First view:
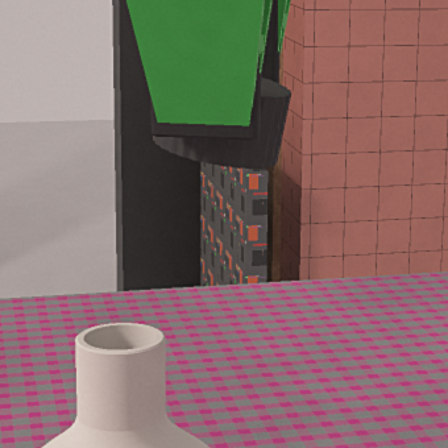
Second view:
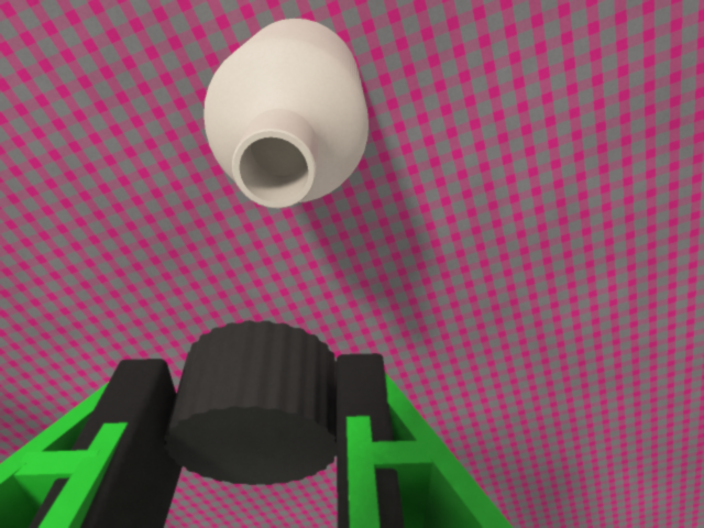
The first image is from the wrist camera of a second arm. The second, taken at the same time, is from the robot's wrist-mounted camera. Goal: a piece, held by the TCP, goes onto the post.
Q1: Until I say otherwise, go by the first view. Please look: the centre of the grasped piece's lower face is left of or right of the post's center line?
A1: Right

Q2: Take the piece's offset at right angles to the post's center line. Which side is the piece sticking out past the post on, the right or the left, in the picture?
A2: right

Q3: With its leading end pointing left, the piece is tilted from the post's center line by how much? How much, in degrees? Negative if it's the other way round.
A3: 11

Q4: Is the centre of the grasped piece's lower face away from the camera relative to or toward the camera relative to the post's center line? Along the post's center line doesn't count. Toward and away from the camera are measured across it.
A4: Toward

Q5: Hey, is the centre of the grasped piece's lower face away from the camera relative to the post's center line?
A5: No

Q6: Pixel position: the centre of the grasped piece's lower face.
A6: (215, 149)

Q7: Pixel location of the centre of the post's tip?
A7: (120, 337)

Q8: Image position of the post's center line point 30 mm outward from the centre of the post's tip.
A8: (117, 174)

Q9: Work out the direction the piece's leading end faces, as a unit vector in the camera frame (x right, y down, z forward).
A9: [-0.21, 0.95, 0.25]

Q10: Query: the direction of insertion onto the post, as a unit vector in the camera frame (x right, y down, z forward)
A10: [-0.02, 0.97, 0.24]

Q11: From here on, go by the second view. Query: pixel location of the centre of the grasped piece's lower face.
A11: (263, 368)

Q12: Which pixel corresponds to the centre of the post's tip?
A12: (274, 171)

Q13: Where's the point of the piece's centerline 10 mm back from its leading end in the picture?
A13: (255, 432)

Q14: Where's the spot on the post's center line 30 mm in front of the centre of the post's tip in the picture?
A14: (249, 251)

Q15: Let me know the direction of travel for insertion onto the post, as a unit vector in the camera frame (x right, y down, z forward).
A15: [-0.03, -0.54, 0.84]

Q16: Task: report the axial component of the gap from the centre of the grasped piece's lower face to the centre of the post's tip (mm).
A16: 35 mm

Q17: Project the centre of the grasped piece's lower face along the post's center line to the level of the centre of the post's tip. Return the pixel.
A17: (285, 247)

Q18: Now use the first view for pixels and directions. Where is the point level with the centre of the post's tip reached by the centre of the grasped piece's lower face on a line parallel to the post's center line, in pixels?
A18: (214, 340)
